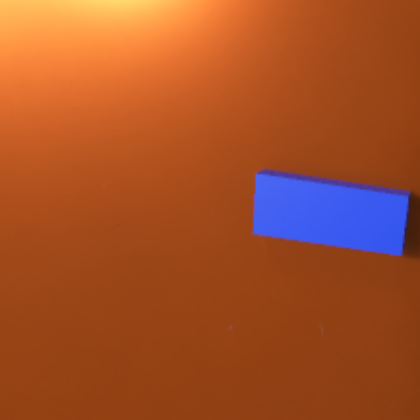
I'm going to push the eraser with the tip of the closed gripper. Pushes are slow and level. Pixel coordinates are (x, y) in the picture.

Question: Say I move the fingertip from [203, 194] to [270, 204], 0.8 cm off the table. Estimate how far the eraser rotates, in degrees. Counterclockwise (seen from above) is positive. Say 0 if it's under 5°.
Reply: 0
